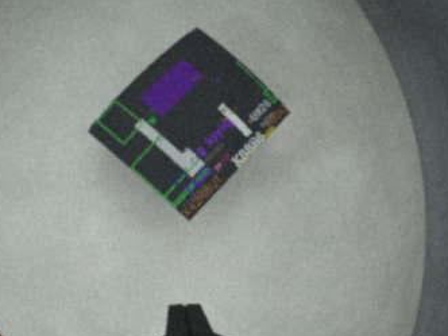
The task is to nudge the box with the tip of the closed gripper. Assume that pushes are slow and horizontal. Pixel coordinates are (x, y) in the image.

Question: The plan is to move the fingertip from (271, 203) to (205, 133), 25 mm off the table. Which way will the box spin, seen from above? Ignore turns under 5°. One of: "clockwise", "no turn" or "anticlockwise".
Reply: no turn
